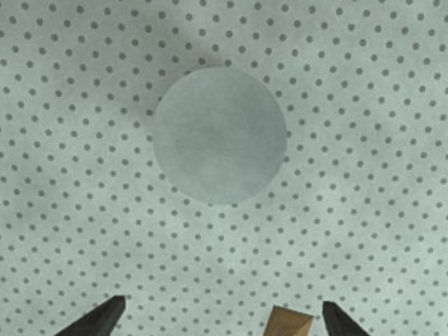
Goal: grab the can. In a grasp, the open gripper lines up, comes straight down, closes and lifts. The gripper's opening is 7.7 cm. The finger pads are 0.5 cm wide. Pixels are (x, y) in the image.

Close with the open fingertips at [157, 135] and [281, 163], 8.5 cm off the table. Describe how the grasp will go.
It's held firmly, and lifts cleanly.
